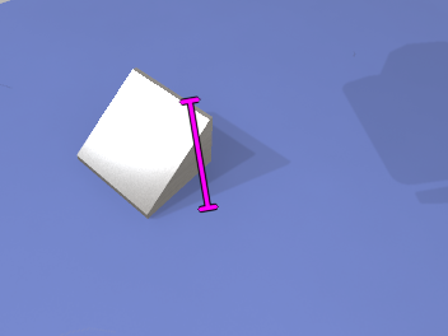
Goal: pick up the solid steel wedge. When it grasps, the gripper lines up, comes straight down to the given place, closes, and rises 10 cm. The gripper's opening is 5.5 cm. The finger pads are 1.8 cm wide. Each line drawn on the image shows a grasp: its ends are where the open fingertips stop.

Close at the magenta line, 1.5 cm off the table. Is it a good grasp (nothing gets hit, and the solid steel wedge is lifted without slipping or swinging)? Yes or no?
No
